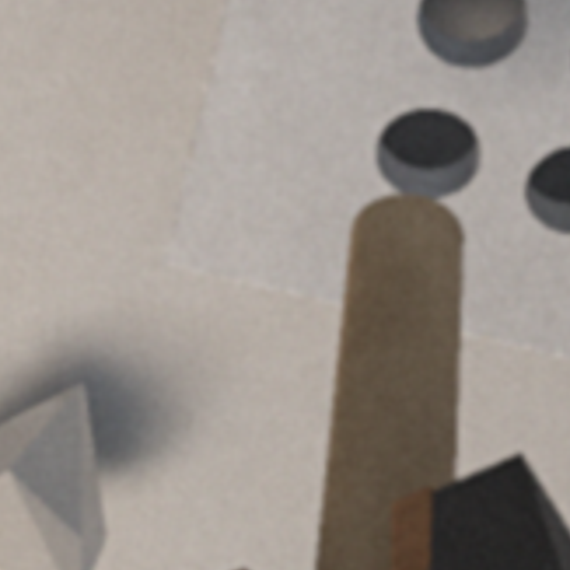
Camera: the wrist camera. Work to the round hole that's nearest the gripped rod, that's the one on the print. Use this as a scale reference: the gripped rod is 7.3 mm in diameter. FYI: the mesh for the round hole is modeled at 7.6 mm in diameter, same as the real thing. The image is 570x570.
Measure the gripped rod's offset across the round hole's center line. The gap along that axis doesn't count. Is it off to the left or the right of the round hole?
left
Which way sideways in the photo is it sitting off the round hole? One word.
left
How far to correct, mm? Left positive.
-1.3 mm
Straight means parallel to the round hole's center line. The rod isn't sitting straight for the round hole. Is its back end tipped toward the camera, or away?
Away
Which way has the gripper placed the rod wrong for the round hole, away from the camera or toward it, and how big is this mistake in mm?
Toward the camera, 2.1 mm.
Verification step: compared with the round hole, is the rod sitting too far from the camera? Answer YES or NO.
NO
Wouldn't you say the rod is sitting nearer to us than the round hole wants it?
Yes
